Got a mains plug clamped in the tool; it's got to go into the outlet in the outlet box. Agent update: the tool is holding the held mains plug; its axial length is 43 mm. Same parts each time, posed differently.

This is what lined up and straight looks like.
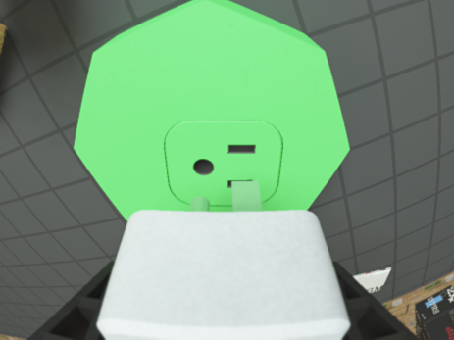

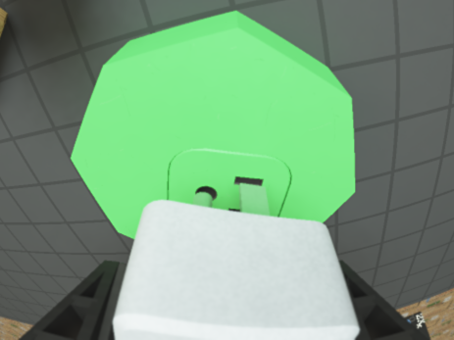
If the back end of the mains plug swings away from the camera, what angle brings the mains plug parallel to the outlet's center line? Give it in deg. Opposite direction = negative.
+2
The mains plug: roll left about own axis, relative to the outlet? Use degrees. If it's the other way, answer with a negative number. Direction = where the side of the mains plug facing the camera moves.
-5
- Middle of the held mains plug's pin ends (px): [225, 201]
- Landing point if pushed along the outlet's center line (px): [226, 181]
